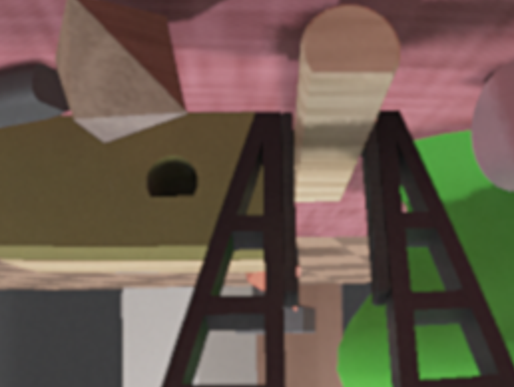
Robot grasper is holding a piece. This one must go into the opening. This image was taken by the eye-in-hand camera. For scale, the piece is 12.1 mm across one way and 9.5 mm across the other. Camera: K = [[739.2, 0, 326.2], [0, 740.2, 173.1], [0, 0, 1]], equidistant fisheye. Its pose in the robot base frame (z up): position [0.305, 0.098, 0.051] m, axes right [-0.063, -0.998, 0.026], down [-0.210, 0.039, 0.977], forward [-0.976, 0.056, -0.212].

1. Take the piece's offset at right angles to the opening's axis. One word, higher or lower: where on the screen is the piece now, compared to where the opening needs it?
lower
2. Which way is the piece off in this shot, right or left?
It's off to the right.
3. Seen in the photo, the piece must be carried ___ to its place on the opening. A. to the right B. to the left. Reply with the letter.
B
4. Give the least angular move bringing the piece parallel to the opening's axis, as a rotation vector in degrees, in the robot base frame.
[0, 0, 0]
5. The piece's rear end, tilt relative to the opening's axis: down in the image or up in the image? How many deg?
up, 0.1°
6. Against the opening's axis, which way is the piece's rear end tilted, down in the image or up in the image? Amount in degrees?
up, 0.1°
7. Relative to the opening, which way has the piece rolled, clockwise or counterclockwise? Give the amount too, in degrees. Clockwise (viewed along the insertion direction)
0.0°
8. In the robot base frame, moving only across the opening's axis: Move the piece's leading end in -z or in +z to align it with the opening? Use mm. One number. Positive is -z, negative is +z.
2
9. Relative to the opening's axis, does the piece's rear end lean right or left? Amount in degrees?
right, 0.2°
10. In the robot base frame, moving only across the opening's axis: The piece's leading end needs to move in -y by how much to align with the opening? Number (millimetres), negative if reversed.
-33
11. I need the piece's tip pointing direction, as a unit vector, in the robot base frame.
[-0.99, 0.12, 0.00]
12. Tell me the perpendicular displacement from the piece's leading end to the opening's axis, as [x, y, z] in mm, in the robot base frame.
[4.1, 33.2, -1.7]
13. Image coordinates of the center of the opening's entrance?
(172, 181)
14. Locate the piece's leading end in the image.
(317, 186)
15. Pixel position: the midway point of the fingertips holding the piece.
(327, 121)
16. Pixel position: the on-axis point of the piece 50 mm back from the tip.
(332, 124)
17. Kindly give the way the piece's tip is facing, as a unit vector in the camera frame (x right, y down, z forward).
[-0.06, 0.22, 0.97]
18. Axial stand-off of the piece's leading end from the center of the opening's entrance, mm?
Hard to tell when looking along the axis: roughly 0 to 8 mm. A look from the side would help.
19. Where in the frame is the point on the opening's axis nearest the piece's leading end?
(171, 180)
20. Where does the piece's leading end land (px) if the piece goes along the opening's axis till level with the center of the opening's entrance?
(317, 187)
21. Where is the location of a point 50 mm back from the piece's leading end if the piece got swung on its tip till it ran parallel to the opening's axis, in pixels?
(331, 125)
